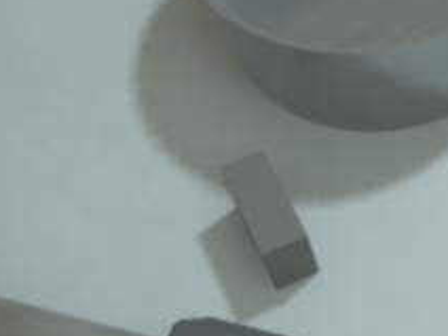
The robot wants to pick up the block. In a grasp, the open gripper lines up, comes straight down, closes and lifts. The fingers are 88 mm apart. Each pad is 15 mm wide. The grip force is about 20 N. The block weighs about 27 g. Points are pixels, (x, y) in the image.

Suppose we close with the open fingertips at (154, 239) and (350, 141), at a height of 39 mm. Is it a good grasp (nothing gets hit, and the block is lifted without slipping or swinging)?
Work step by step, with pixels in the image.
Way in: clear.
Between the pads: nothing. They close 9 mm short of it.
Answer: No
